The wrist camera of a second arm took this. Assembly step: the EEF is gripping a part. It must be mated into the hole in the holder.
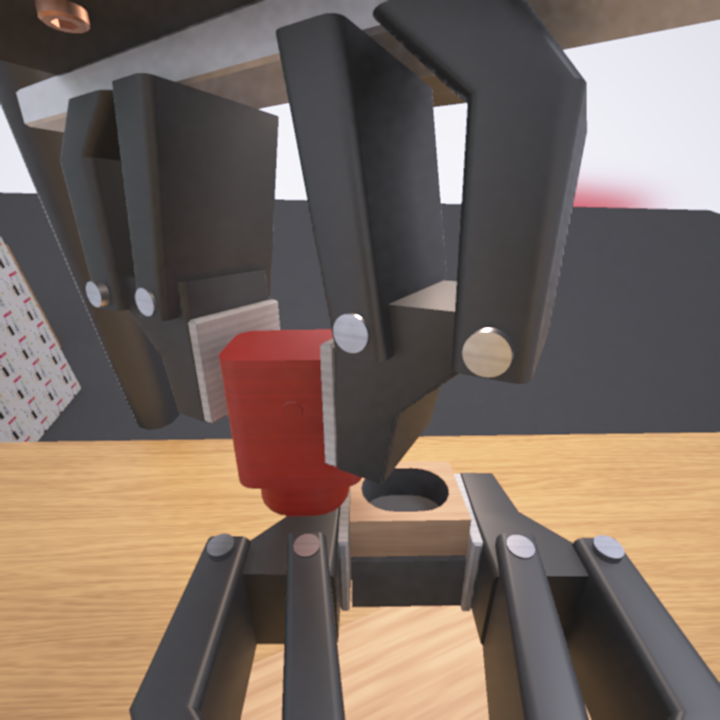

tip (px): (306, 492)
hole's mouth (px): (404, 488)
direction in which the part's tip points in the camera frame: [0.01, 0.92, 0.38]
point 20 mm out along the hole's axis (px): (408, 401)
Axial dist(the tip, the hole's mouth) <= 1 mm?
yes
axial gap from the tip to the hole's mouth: 0.4 mm
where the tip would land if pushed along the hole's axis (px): (306, 494)
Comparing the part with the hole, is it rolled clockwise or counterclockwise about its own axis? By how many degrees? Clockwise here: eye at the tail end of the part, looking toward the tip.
0°
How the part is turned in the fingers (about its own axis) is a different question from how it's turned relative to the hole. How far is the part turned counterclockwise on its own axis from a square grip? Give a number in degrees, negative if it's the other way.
+30
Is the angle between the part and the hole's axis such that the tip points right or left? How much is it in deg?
0°
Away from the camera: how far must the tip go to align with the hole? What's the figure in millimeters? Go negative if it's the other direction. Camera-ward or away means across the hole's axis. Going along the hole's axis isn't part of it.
+1.3
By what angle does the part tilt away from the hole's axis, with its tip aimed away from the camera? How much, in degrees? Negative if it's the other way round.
+2
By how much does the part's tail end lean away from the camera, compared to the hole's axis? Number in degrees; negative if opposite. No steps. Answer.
-2
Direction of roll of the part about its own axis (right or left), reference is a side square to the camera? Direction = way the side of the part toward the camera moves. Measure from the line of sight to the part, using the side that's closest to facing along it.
left
